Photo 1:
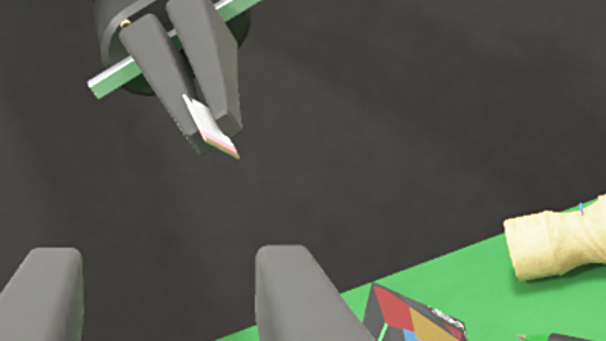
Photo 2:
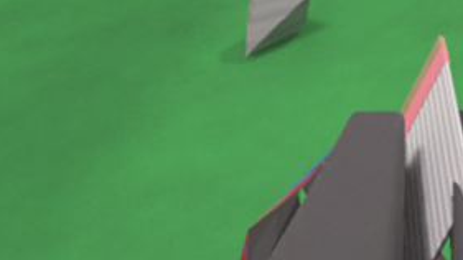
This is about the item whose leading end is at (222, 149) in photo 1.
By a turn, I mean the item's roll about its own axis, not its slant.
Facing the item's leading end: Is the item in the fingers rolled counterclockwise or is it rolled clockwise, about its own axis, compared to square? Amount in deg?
27° counterclockwise

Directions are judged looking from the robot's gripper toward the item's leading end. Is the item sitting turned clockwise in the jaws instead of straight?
yes
